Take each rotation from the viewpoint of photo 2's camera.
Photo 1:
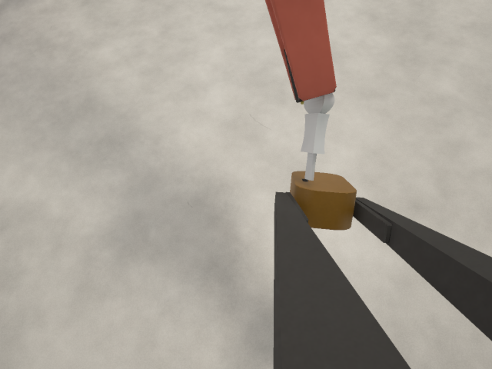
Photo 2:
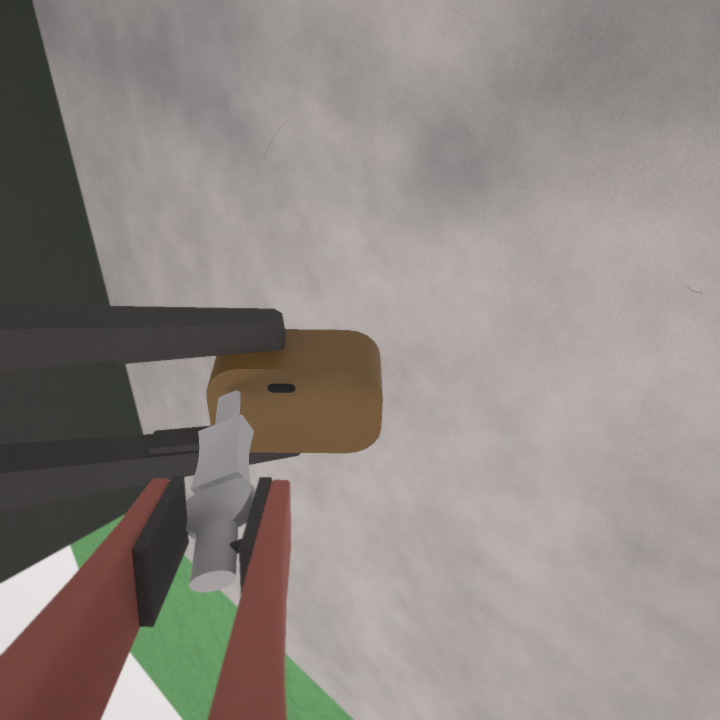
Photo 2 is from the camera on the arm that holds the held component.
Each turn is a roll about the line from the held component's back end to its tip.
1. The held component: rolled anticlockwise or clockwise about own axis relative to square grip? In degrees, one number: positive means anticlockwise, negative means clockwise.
23
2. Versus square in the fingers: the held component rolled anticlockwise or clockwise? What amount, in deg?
anticlockwise, 23 degrees
